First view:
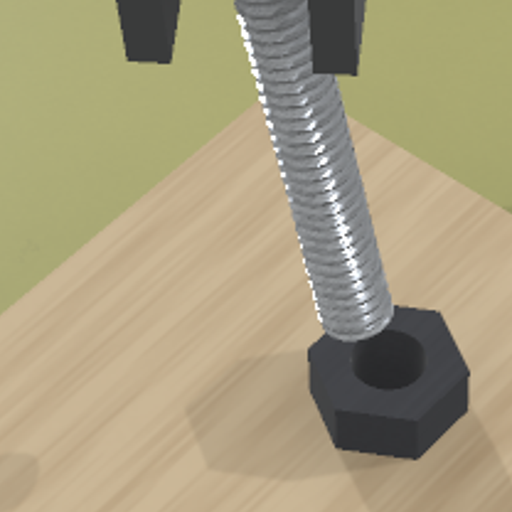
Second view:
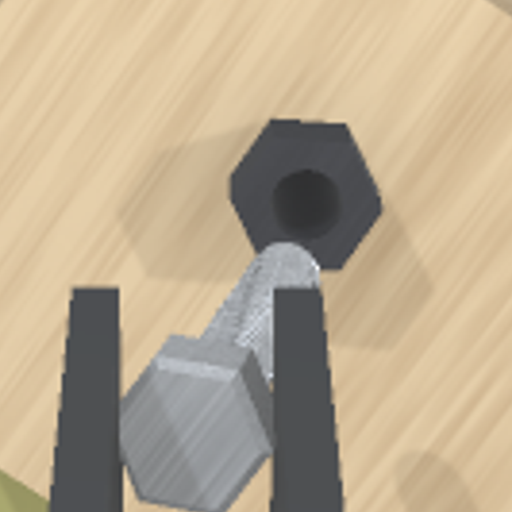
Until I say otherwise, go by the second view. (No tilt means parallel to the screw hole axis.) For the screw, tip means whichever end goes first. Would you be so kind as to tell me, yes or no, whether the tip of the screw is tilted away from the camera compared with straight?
Yes

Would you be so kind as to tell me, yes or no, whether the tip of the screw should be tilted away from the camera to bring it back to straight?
No

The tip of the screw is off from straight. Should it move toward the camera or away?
toward

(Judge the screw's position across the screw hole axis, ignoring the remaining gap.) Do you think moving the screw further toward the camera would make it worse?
No

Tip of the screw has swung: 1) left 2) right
2

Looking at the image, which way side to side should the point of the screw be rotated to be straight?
Left

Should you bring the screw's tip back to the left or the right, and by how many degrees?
The left, 10°

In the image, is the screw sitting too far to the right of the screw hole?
No
